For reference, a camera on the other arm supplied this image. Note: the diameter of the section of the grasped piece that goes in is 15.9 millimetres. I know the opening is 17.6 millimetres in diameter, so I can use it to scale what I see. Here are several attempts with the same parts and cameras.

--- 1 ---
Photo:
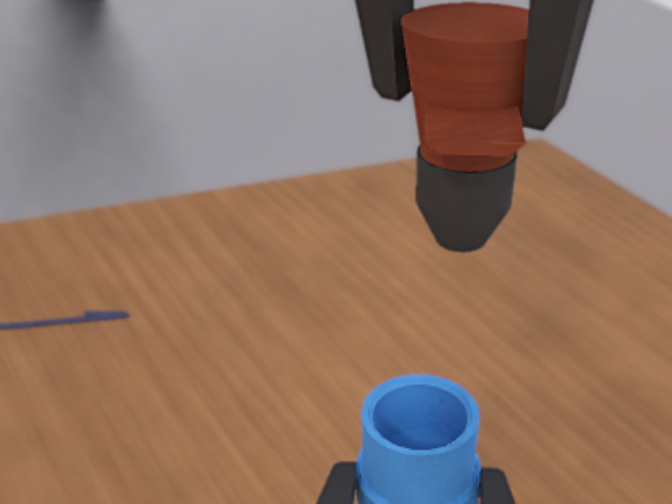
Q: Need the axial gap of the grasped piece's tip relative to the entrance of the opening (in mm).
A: 29.4 mm

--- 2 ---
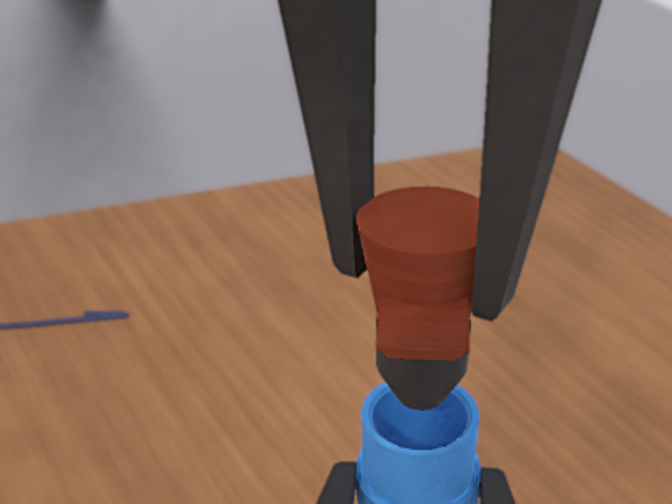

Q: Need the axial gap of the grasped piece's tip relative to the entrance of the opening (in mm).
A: 4.5 mm

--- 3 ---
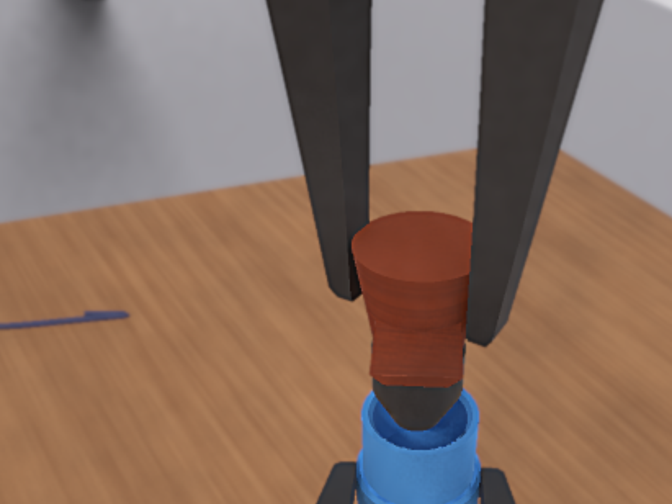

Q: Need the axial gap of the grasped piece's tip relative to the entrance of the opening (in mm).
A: 0.9 mm

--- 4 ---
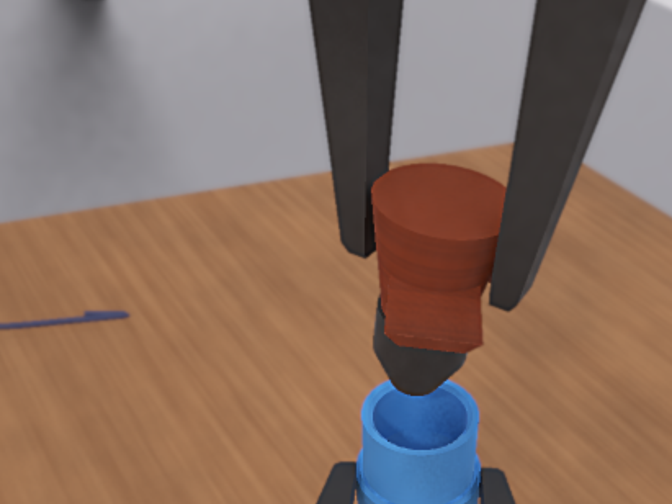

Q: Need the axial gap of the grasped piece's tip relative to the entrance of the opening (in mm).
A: 9.8 mm
